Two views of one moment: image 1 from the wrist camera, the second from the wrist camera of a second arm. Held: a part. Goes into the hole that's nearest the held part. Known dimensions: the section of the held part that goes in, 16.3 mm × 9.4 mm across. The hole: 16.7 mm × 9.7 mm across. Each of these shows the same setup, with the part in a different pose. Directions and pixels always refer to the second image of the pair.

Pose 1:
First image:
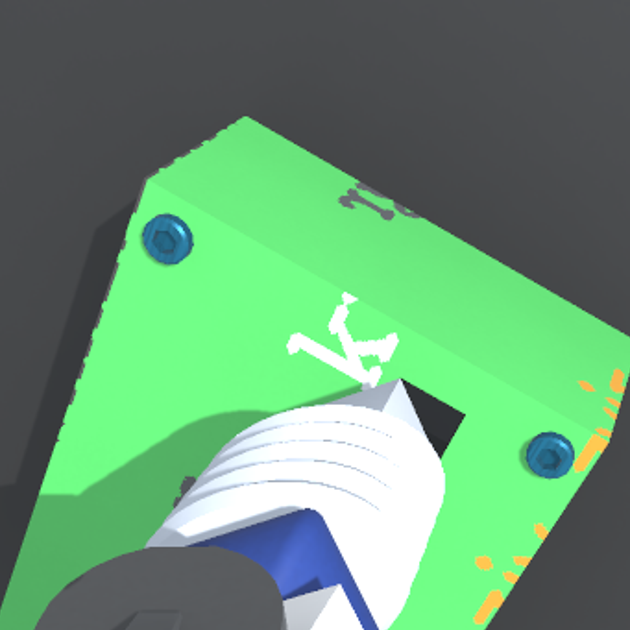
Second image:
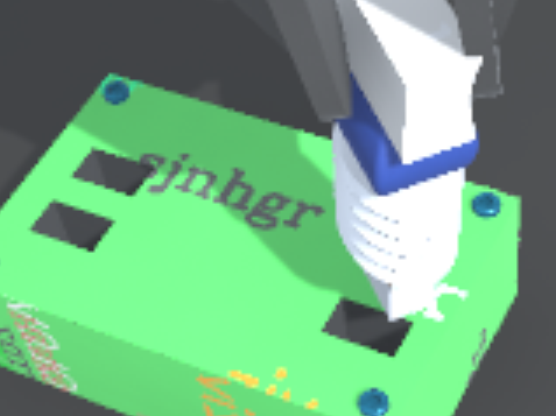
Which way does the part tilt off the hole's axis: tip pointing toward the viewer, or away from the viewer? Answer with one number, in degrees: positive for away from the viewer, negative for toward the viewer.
5
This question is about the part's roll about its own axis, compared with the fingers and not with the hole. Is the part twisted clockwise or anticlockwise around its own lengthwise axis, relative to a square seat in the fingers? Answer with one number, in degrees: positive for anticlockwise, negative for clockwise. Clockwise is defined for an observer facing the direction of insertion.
22
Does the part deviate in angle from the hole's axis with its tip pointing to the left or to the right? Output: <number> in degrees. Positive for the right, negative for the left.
-3
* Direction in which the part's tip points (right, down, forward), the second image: [0.01, 0.43, 0.90]

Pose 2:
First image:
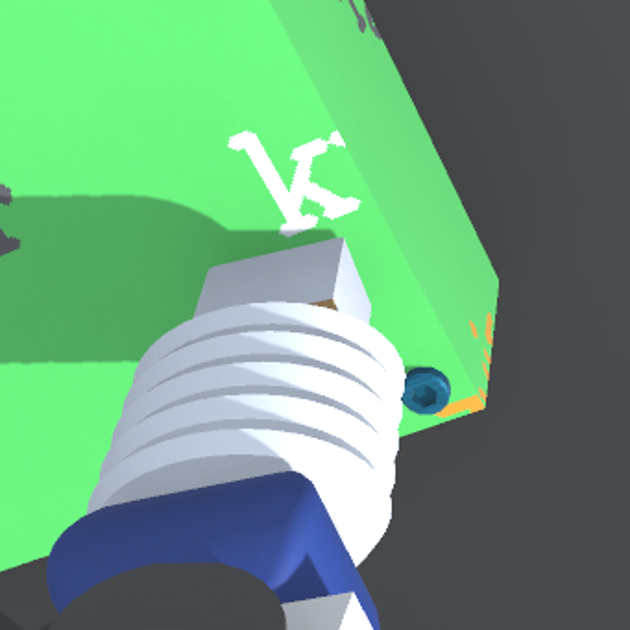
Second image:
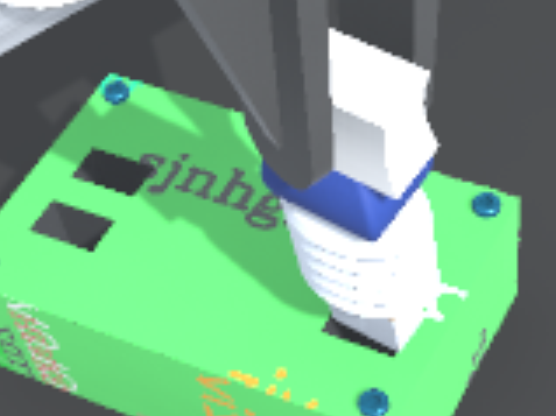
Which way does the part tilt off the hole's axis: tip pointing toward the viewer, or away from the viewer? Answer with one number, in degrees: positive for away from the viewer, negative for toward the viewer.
5
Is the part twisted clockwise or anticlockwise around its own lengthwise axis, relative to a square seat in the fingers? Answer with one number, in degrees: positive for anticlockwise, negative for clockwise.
14
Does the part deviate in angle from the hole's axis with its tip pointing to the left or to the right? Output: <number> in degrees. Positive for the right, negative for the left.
3
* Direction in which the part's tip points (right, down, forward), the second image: [0.12, 0.42, 0.90]

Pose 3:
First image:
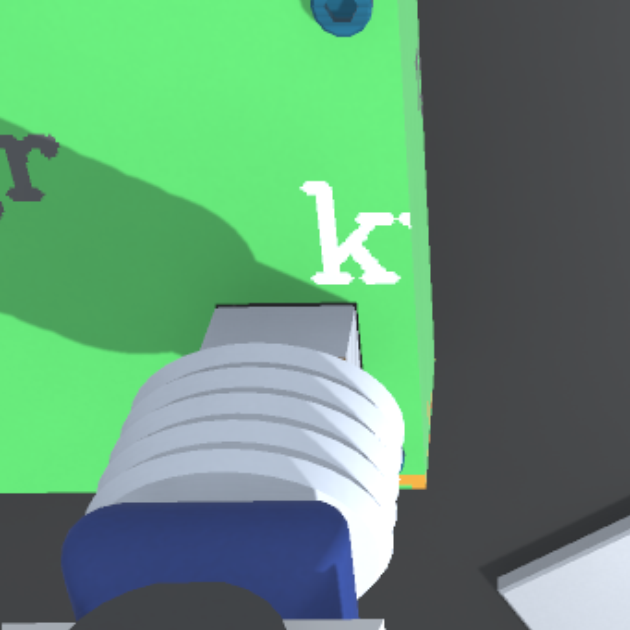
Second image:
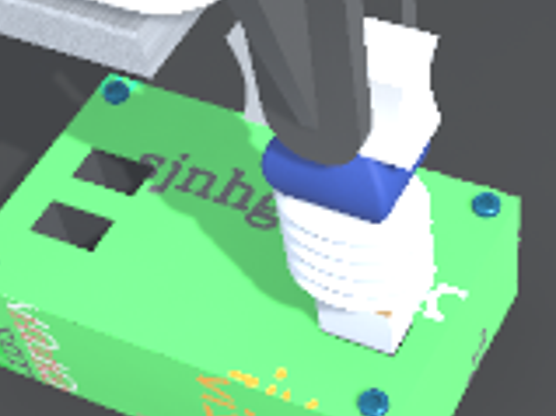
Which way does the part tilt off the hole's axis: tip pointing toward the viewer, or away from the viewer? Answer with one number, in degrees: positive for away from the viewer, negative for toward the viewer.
0
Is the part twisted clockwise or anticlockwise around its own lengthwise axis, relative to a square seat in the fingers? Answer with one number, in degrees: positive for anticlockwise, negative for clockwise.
0
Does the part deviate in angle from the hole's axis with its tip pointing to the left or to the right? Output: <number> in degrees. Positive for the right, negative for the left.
0
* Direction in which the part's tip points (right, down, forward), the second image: [0.08, 0.51, 0.86]
